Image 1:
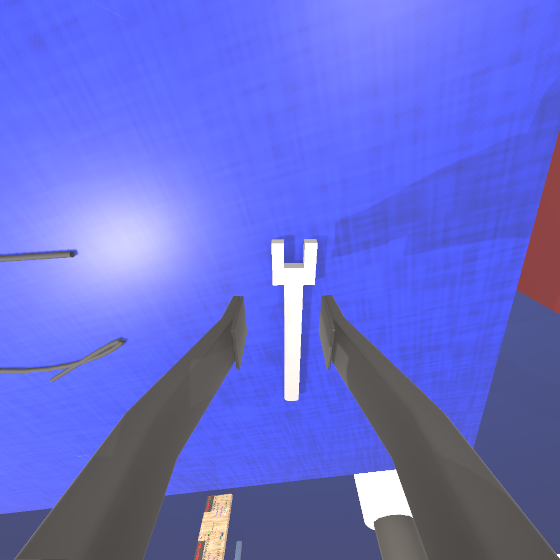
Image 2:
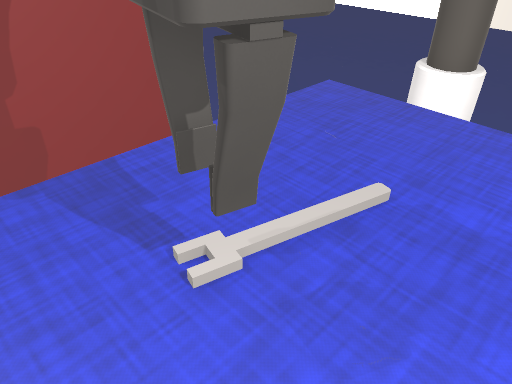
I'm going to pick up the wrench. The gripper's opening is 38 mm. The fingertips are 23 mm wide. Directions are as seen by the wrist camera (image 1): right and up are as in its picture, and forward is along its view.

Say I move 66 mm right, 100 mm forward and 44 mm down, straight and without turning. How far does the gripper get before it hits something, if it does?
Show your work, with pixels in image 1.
Path of the gripper's tip: (282, 314) to (350, 344)
Height above the table: 60 mm to -7 mm
After 115 mm, a finger hits the table at (371, 333).
Answer: About 115 mm

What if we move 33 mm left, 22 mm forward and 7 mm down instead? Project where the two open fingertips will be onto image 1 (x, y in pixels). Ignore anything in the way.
(197, 321) and (259, 320)

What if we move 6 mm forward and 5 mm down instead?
(247, 322) and (317, 322)

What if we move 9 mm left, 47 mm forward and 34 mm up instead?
(242, 256) and (295, 256)

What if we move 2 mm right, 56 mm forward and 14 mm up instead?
(259, 284) and (309, 283)
